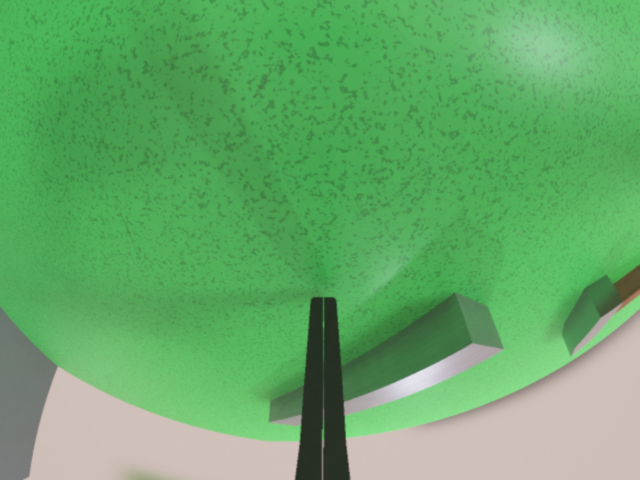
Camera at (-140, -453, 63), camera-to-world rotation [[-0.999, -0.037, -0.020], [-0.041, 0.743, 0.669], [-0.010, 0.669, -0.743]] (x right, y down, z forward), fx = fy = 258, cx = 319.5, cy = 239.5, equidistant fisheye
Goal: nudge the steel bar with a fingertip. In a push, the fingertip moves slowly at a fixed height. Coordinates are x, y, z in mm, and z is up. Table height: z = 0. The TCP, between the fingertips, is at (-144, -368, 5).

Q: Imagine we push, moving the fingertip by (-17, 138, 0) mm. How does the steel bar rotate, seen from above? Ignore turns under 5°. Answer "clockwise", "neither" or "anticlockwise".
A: neither
